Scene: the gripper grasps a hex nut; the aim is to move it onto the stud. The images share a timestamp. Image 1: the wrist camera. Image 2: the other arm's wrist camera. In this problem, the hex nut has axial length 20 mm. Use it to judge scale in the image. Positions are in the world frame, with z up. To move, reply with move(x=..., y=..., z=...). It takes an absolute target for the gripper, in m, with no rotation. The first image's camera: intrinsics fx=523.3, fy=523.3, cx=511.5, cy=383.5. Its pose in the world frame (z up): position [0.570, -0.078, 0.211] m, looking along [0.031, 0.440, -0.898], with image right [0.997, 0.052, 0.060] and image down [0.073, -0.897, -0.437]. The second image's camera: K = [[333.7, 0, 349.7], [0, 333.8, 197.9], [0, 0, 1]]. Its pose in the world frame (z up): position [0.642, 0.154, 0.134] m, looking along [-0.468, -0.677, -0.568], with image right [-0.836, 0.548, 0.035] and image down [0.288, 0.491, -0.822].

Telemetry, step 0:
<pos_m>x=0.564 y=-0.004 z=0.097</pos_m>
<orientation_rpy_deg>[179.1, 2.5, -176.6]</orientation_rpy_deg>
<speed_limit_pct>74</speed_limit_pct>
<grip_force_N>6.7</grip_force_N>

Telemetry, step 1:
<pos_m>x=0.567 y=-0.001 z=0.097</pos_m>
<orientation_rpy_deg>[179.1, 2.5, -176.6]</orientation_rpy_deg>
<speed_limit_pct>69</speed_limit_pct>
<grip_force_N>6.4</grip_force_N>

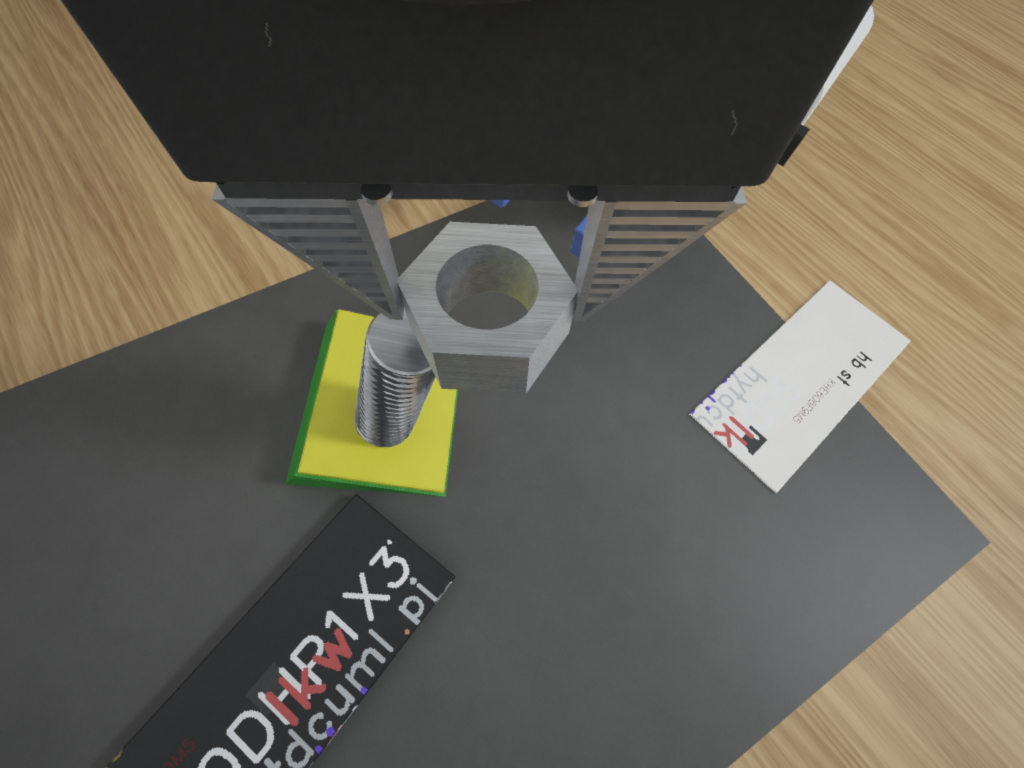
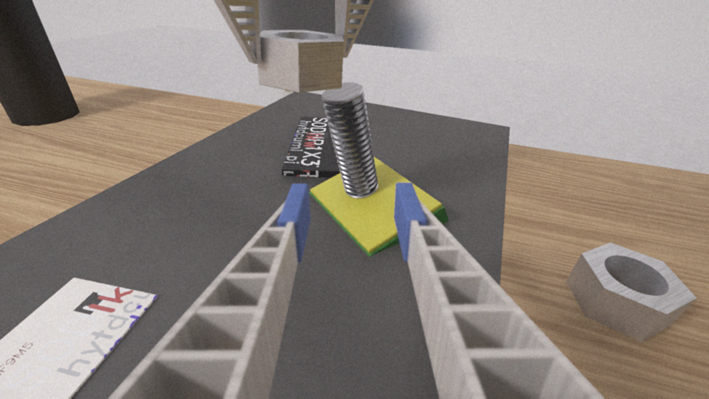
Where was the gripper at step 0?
x=0.564 y=-0.004 z=0.097
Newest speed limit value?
69%
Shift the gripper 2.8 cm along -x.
move(x=0.539, y=-0.001, z=0.097)
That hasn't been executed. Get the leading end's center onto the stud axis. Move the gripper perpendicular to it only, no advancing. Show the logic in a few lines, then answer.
Now at x=0.567 y=-0.001 z=0.097
Move by x=-0.020 y=0.000 z=0.005
x: 0.567 - 0.020 = 0.547
y: -0.001 + 0.000 = -0.001
z: 0.097 + 0.005 = 0.102
Answer: move(x=0.547, y=-0.001, z=0.102)
